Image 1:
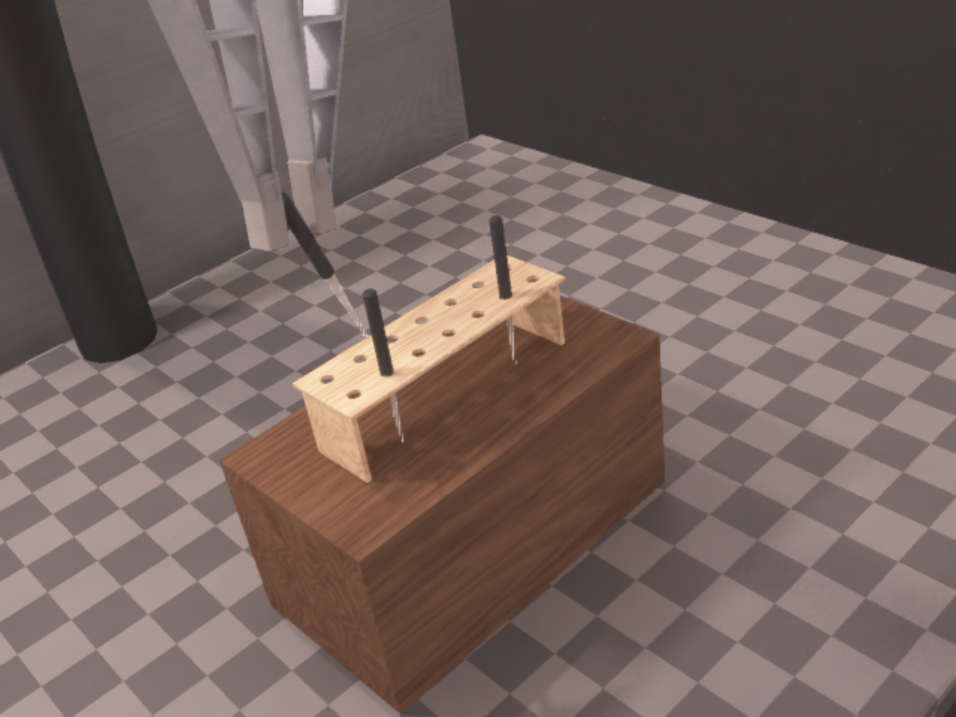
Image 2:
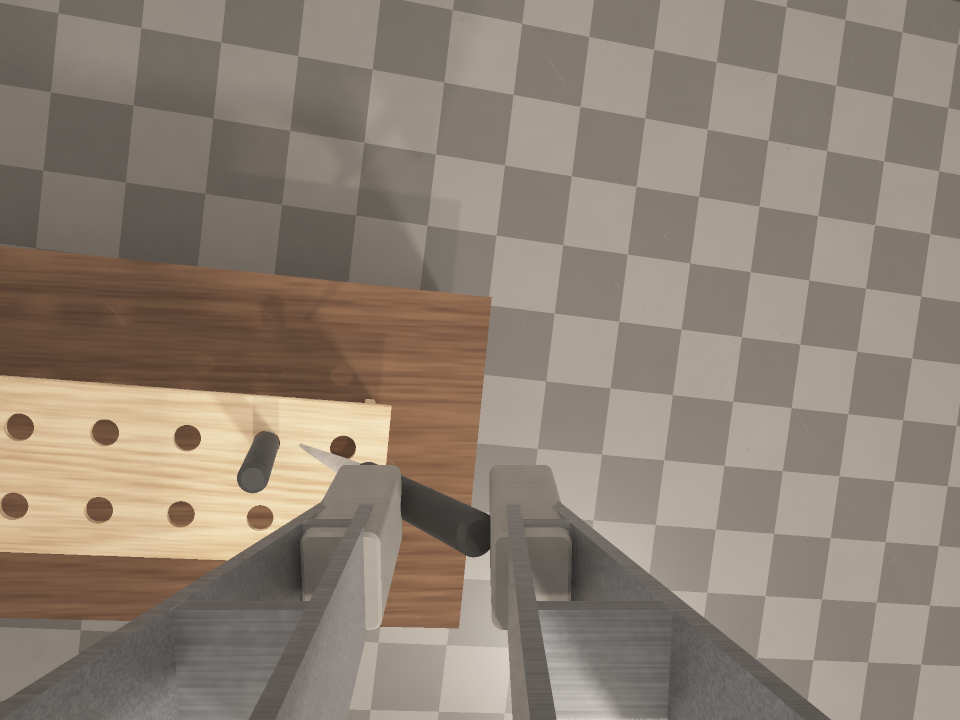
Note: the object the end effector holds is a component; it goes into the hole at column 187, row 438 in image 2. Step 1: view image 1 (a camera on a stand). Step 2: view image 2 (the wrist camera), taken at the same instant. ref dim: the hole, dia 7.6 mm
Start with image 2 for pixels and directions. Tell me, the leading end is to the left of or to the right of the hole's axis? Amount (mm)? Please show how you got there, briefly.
Leading end at [300, 445], hole at [187, 438]
Gap along the axis ≈ 29.0 mm
Pushed straight in, it lands at [303, 428]
Its miss has a component of 116.4 px to the right
Scale that way ≈ 3.62 px/mm
Offset = 116.4 / 3.62 = 32.2 mm
So: right, 32.2 mm
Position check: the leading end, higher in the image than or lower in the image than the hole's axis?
higher
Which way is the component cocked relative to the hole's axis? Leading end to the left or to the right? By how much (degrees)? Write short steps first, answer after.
Leading end at [300, 445]
50 mm back along its center line: [373, 482]
If it were straight, that would be at [294, 488]
The difference has a component of 79.1 px to the right
At about 5.11 px/mm, that's 79.1 / 5.11 = 15.5 mm
Its back end leans asin(15.5 / 50) = 18° that way, so its leading end points to the left
So: left, 18 degrees
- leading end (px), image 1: [367, 338]
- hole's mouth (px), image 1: [418, 352]
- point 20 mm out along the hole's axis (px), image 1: [412, 320]
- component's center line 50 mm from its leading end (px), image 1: [324, 268]
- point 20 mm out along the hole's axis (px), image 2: [174, 450]
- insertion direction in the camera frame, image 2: [-0.19, -0.07, 0.98]
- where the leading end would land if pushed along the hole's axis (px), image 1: [378, 386]
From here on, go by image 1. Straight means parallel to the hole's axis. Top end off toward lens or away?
toward
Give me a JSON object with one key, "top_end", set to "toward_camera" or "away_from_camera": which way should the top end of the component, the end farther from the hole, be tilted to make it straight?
{"top_end": "away_from_camera"}
